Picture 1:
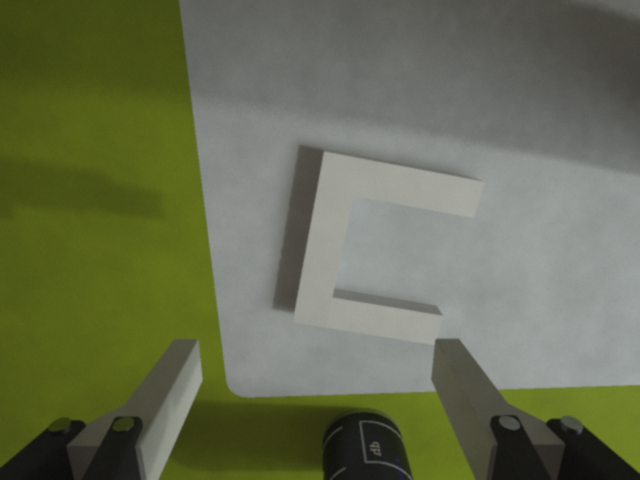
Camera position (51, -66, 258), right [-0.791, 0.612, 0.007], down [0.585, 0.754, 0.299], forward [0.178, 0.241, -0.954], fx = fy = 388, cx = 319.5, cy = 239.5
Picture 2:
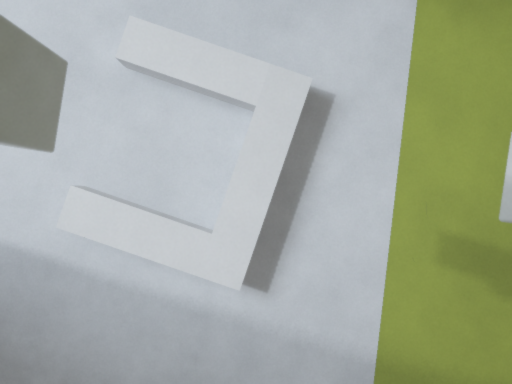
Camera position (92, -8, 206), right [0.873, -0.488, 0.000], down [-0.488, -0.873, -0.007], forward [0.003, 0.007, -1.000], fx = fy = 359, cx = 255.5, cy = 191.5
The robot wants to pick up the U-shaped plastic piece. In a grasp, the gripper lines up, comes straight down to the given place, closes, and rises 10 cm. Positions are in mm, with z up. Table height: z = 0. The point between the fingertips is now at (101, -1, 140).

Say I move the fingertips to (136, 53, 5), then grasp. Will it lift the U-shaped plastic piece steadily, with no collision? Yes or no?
No

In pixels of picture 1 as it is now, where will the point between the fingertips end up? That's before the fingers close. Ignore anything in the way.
(324, 325)

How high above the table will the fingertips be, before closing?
5 mm
